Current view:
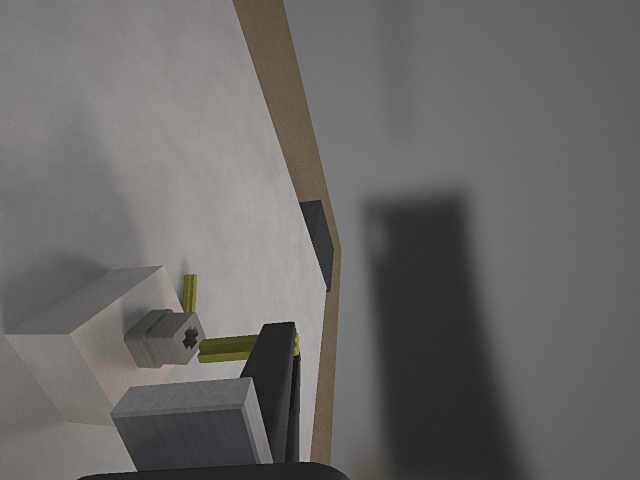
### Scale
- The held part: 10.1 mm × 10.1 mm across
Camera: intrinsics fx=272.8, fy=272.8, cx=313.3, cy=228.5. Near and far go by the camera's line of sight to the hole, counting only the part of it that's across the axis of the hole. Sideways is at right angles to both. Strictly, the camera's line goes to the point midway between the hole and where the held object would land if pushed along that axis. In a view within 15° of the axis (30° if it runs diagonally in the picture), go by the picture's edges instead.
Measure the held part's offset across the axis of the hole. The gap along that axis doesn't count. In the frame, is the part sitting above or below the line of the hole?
Below

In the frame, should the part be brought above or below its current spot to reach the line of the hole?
Above

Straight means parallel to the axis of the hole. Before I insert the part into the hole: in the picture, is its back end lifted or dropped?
Lifted

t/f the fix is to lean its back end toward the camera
true

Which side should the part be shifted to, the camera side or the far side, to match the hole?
The far side, 14.4 mm.

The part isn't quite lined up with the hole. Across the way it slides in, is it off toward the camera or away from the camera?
toward

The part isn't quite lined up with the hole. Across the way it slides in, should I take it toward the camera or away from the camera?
away
